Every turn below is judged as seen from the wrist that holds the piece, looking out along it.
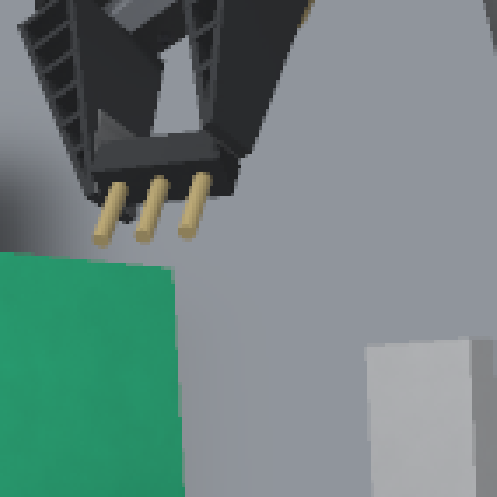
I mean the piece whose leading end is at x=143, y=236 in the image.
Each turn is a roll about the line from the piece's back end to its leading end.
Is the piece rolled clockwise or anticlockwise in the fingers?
Anticlockwise
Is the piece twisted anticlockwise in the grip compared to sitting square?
Yes
